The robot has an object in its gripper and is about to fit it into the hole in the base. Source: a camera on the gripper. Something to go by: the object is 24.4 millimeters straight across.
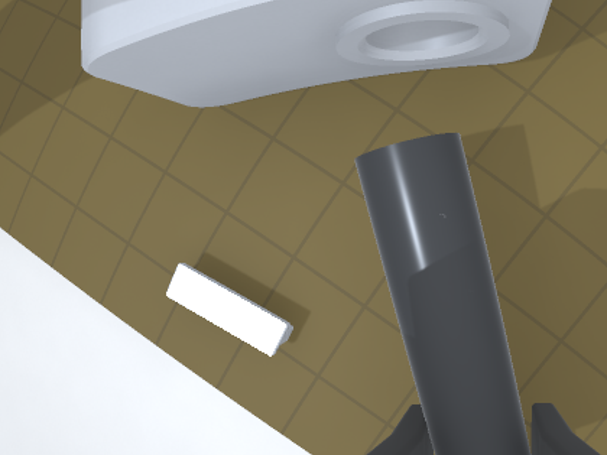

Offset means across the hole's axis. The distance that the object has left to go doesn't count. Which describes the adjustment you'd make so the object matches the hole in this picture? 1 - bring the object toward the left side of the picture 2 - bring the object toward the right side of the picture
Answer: 2
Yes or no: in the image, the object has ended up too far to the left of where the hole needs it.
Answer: Yes
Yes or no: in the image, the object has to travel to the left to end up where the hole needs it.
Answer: No
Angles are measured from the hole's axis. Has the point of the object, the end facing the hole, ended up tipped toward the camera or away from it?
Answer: Toward the camera
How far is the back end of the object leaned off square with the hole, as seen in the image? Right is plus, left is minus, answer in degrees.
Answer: 9°
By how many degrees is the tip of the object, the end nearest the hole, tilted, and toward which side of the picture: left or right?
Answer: 9° to the left
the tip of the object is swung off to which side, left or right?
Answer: left
